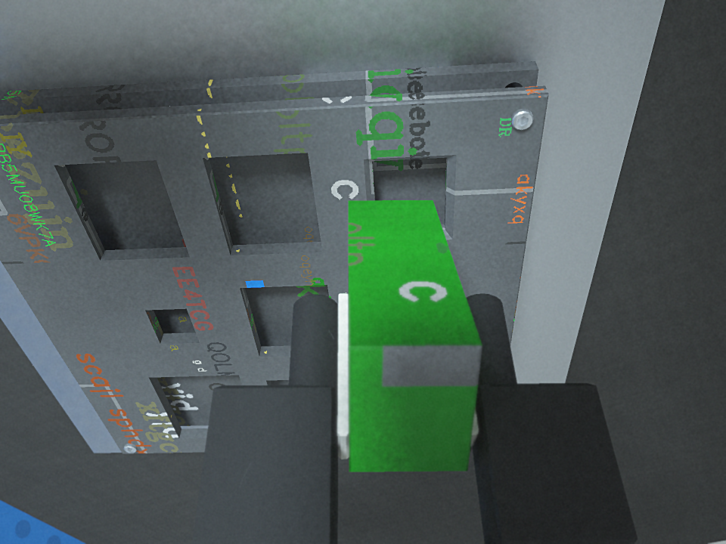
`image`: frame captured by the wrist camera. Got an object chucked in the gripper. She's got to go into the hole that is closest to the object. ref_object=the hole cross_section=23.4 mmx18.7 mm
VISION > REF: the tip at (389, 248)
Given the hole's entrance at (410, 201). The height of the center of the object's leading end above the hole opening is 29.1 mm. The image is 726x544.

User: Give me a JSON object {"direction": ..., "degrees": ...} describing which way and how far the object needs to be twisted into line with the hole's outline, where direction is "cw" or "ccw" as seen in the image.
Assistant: {"direction": "ccw", "degrees": 4}

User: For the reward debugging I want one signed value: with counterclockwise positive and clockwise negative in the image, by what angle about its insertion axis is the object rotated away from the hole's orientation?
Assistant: -4°

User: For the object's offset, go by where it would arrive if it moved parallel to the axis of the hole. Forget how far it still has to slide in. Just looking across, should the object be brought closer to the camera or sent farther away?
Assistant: farther away

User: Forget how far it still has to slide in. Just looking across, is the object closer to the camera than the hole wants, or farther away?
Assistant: closer

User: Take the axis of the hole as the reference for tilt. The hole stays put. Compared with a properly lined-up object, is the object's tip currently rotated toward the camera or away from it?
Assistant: The tip is rotated 16° away from the camera.

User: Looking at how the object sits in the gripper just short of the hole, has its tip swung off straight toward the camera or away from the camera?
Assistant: Its tip has swung 16° away from the camera.

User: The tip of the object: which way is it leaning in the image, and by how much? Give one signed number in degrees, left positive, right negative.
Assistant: 3°

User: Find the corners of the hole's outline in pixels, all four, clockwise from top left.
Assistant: (372, 165), (448, 162), (445, 234), (376, 237)

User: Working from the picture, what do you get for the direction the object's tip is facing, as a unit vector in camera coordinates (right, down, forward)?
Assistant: [-0.02, -0.46, 0.89]

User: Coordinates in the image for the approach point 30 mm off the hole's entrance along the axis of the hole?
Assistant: (415, 282)

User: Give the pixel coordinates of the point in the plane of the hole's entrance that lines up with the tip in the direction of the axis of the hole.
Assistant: (387, 170)

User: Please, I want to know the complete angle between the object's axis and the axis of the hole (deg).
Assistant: 17
